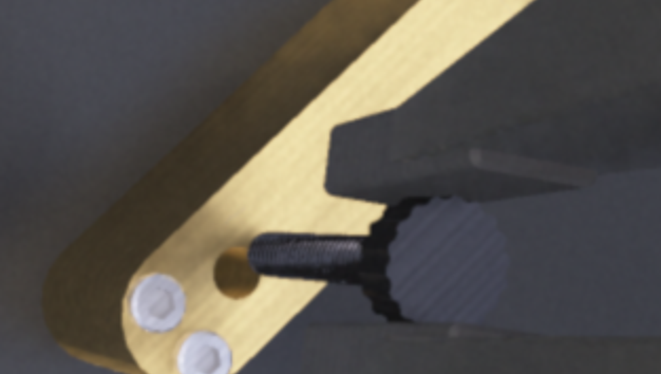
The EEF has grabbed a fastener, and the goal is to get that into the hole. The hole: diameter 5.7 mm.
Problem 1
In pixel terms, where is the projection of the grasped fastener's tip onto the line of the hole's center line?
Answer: [237, 273]
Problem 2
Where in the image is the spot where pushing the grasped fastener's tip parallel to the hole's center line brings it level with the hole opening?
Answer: [266, 254]
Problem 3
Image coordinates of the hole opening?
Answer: [237, 273]
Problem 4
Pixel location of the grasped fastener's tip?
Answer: [267, 254]
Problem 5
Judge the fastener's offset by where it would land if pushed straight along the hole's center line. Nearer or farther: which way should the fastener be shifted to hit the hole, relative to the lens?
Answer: Nearer
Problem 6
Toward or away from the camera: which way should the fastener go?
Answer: Toward the camera
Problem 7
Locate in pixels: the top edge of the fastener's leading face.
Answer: [269, 231]
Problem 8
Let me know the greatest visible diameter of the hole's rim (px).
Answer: 53
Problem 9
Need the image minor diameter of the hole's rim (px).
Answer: 48
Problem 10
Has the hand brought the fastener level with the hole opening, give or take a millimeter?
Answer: yes
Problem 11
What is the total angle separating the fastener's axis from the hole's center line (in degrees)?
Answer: 0
